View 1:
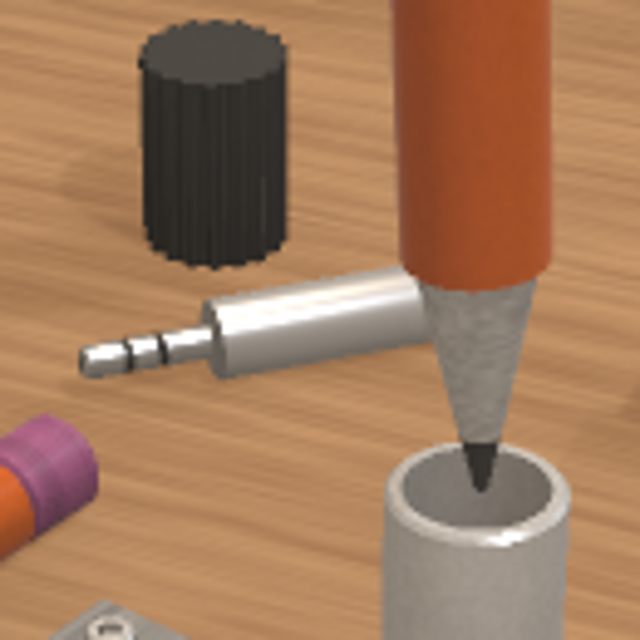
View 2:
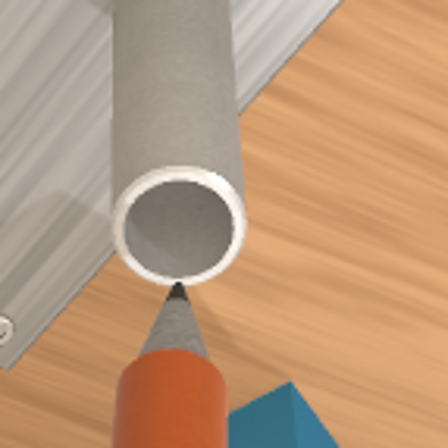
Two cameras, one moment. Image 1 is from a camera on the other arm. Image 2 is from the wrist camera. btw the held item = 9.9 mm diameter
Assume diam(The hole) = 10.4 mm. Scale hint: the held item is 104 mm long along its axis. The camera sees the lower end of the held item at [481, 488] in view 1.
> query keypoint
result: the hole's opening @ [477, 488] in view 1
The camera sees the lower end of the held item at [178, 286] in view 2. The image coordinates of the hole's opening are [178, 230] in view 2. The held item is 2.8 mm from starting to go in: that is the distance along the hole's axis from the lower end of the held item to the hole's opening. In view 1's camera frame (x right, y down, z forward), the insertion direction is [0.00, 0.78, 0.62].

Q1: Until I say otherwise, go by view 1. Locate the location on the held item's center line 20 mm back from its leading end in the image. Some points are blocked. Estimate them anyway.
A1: [475, 220]
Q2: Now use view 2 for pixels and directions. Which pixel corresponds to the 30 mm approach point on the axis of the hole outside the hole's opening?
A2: [185, 428]
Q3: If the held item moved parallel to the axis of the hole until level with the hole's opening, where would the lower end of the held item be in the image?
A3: [177, 269]
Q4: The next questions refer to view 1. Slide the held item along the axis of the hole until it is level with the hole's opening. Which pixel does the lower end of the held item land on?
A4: [480, 522]
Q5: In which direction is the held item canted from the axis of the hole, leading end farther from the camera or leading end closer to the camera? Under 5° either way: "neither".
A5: neither
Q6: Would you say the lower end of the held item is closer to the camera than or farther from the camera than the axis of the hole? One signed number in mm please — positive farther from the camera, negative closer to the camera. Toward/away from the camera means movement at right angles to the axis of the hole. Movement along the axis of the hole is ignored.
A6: -4.2
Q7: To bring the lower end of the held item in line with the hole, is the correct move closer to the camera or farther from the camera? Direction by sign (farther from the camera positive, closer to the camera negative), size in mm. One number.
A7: 4.2
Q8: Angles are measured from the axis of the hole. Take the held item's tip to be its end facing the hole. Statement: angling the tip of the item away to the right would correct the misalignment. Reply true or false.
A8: false
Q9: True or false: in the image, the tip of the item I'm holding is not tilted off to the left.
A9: True
